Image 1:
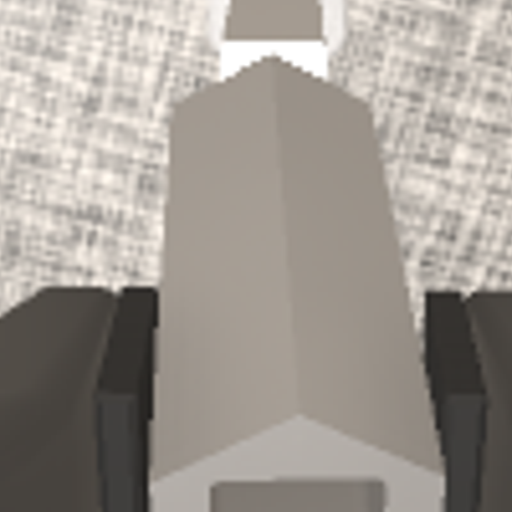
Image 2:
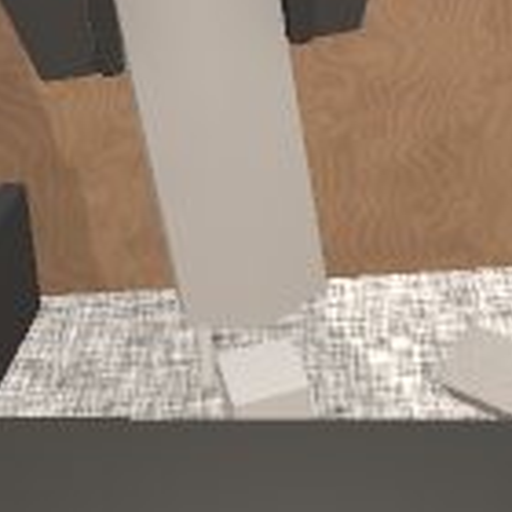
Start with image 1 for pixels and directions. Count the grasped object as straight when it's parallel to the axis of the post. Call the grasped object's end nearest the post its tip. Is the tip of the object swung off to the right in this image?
No.
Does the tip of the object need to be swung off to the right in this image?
Yes.
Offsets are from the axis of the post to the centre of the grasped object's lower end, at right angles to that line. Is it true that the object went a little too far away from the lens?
Yes
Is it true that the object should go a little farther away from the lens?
No
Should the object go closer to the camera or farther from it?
Closer
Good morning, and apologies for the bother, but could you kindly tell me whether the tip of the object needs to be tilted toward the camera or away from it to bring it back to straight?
Away
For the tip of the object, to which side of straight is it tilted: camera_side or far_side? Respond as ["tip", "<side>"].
["tip", "camera_side"]
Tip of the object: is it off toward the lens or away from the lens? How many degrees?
Toward the lens, 10.3°
